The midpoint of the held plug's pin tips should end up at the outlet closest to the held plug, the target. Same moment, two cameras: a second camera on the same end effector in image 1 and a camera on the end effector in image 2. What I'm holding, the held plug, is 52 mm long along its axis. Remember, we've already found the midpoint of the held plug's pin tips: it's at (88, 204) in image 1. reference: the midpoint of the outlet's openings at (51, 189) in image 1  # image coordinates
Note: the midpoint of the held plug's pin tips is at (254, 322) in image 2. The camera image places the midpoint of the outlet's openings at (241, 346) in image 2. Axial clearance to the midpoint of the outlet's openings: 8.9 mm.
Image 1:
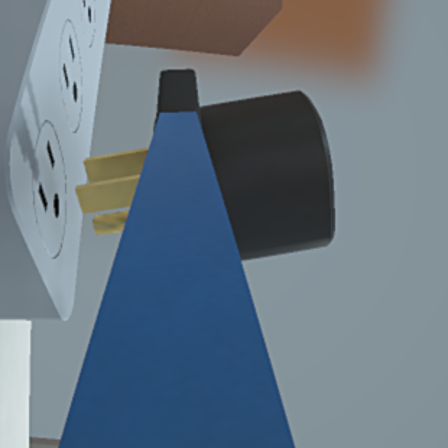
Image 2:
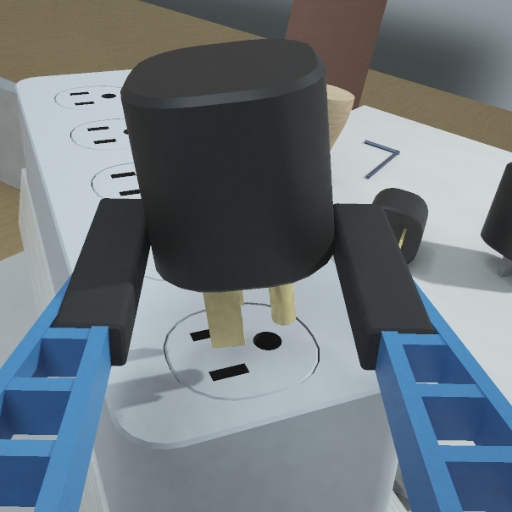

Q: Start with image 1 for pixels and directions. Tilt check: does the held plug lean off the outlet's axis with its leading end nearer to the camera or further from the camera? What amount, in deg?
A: further, 4 degrees
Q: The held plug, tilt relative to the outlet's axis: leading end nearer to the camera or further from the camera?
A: further
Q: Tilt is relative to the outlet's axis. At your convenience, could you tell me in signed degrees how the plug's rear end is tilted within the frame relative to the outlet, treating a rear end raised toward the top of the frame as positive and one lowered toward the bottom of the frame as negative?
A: +7°
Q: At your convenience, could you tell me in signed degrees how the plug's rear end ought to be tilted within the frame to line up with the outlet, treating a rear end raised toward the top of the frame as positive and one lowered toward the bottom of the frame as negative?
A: -7°
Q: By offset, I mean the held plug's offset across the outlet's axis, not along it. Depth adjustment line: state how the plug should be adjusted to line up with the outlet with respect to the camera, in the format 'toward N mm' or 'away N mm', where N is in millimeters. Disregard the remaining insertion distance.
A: away 1.6 mm
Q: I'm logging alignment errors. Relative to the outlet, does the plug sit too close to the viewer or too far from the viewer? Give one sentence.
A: It sits too close to the viewer.
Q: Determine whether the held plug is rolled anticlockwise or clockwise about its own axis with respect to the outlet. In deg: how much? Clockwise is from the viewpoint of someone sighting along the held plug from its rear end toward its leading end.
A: clockwise, 21 degrees
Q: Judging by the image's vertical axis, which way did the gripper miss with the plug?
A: Down
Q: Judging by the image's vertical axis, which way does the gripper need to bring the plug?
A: Up
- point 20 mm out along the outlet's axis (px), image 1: (136, 187)
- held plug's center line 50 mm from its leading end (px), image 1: (308, 168)
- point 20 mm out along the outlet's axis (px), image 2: (244, 266)
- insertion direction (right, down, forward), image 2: [-0.03, 0.88, 0.47]
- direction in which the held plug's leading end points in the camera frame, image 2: [0.11, 0.88, 0.46]
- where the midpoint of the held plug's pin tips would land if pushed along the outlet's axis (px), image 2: (253, 357)
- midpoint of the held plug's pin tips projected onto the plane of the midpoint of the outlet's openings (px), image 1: (50, 205)
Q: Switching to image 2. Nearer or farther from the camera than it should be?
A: nearer
